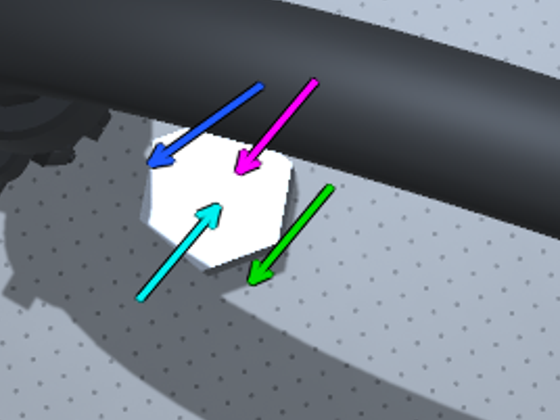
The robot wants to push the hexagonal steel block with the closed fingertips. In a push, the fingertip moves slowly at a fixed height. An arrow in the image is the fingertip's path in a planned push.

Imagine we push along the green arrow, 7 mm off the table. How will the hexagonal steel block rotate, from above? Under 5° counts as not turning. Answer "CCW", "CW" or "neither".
CW
